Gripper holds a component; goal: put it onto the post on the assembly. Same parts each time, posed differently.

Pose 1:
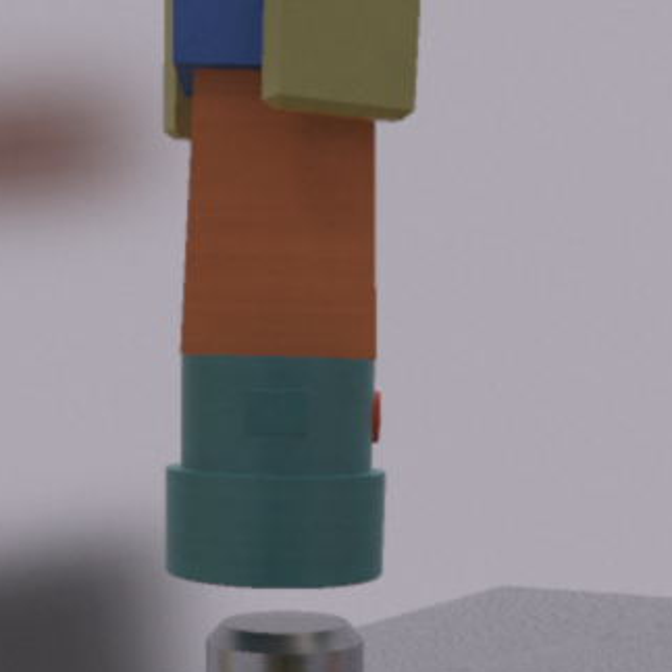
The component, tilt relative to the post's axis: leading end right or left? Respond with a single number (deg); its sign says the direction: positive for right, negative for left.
-1

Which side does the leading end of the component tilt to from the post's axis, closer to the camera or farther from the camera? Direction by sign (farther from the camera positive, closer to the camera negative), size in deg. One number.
+1

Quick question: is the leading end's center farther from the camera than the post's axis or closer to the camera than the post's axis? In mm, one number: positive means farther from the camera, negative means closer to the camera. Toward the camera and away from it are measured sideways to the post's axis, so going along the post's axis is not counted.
-2
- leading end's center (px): x=273, y=571

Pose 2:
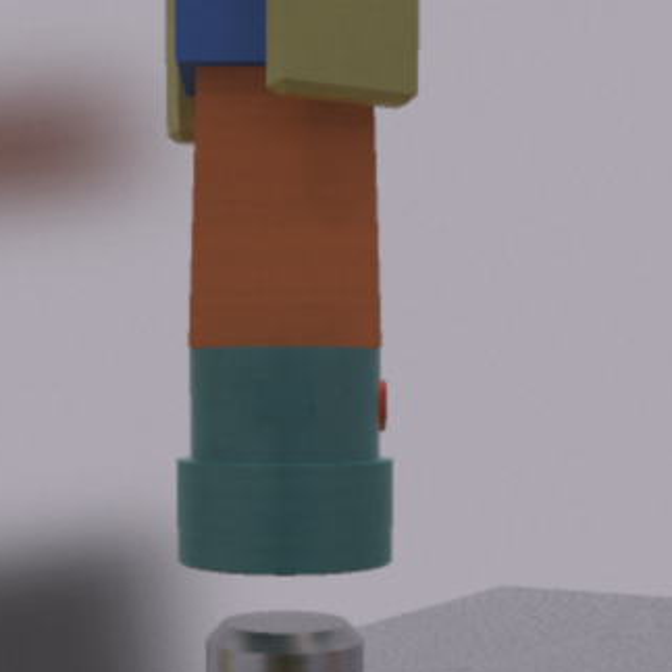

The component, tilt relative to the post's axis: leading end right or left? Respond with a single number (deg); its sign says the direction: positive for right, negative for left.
0

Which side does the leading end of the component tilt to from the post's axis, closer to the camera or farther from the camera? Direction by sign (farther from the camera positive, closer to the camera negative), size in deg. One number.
0

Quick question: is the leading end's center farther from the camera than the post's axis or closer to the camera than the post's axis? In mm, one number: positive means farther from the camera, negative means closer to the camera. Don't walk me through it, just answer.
0
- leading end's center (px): x=285, y=560

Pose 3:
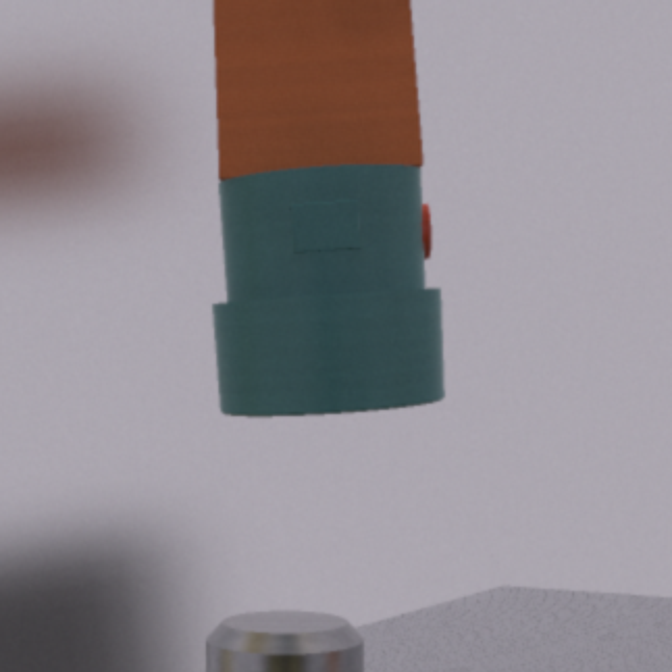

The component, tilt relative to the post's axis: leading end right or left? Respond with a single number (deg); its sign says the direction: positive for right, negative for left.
+4

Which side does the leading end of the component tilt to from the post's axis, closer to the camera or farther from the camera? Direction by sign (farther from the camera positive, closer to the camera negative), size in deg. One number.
+3

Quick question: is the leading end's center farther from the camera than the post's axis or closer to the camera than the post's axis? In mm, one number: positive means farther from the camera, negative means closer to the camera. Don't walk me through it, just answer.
-3
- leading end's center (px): x=332, y=405

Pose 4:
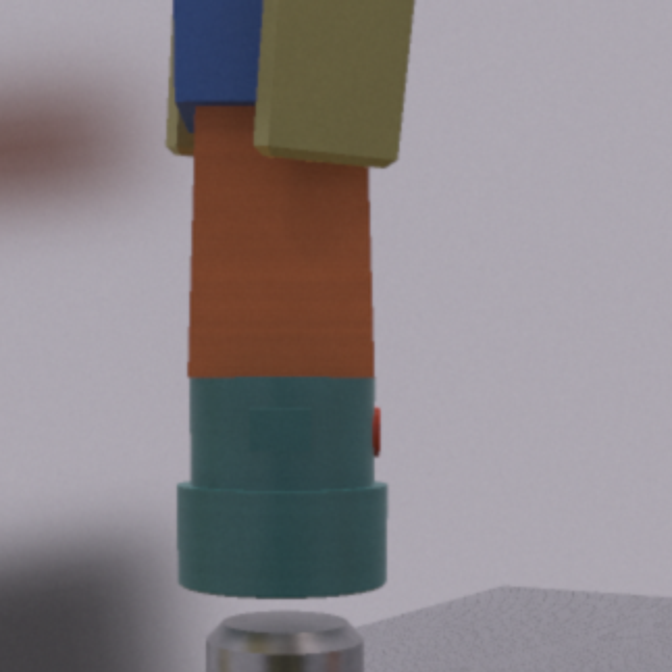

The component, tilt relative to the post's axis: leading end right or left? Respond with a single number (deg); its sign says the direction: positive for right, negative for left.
0

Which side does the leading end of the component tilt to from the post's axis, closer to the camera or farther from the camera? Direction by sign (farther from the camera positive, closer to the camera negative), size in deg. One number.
0

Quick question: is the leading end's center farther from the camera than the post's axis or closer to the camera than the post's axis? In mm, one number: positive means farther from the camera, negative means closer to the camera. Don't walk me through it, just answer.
+4
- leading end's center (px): x=282, y=582

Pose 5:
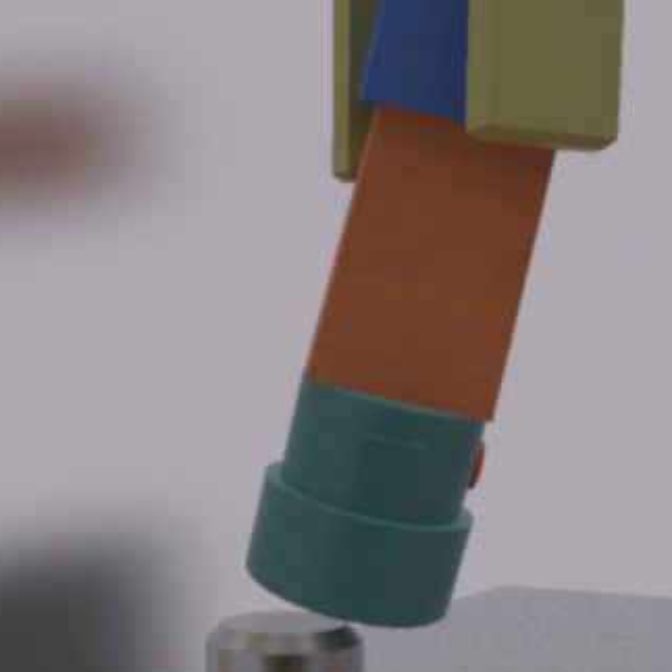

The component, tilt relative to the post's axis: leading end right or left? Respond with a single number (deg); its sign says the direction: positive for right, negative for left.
-13

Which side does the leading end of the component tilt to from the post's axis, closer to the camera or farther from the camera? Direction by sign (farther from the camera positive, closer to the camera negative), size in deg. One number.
+10

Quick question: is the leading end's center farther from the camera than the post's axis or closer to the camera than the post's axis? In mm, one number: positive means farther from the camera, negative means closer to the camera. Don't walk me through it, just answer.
+4
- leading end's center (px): x=346, y=586

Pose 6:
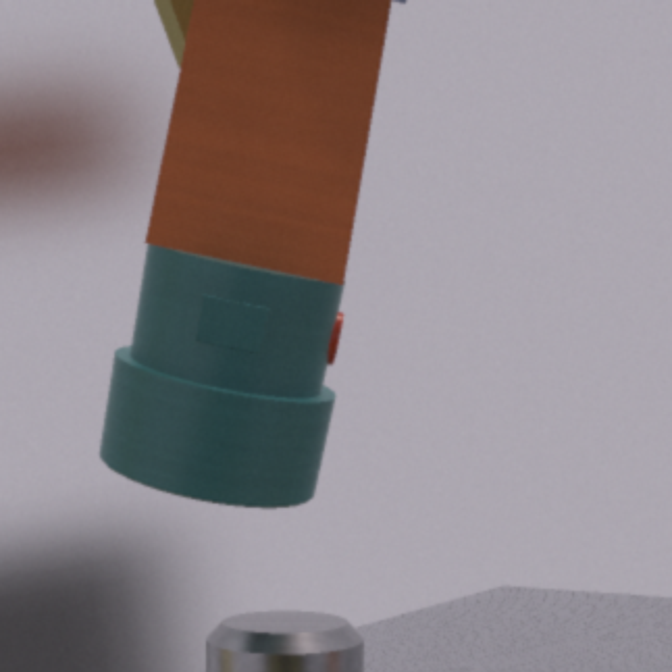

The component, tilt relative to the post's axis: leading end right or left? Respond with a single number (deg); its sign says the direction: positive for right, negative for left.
-11

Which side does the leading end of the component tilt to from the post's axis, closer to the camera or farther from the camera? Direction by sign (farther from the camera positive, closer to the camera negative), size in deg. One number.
+10

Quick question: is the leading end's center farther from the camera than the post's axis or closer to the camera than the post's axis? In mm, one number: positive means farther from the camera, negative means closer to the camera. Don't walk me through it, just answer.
0
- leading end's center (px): x=207, y=474

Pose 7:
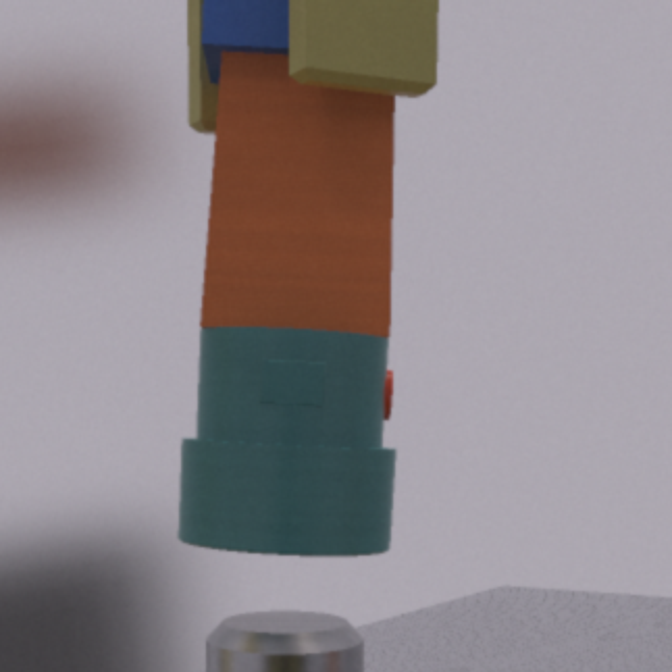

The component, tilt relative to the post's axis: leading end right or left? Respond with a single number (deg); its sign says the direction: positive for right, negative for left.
-3

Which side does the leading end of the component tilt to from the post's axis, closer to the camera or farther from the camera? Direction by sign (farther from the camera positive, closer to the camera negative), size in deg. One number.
-1

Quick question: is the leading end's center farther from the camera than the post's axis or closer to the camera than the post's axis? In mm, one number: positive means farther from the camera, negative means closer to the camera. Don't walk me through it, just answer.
+2
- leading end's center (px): x=284, y=544

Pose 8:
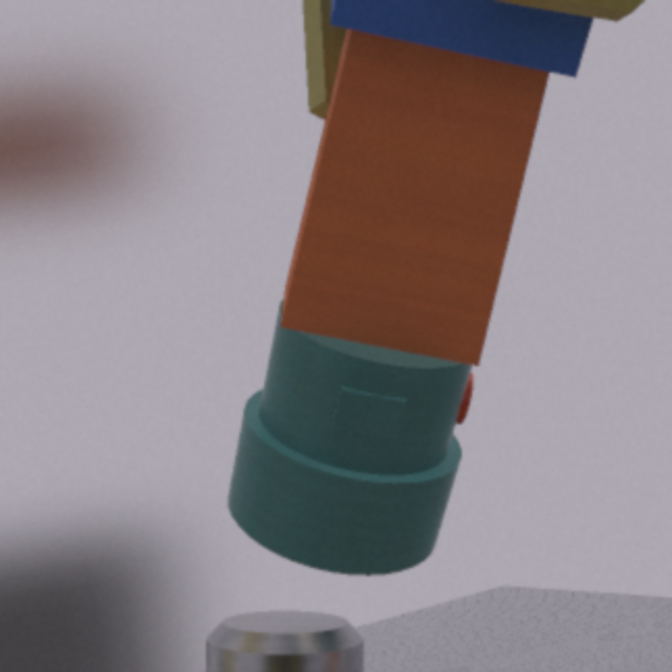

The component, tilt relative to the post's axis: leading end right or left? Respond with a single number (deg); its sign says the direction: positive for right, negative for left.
-11

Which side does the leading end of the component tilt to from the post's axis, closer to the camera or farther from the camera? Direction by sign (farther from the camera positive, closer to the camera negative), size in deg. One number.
+23

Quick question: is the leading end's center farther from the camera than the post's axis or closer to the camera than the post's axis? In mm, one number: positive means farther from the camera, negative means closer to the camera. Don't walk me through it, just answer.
+2
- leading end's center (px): x=331, y=519
